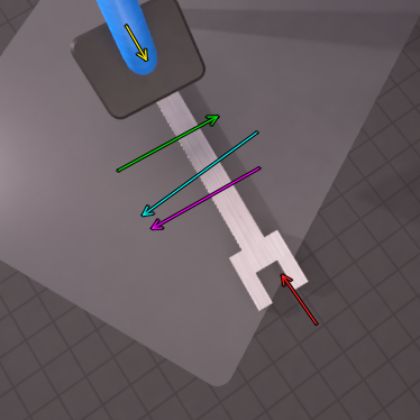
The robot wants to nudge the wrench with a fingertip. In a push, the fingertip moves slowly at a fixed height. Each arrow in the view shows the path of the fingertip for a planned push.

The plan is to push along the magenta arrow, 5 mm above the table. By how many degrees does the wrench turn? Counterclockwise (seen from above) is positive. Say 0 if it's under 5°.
-32
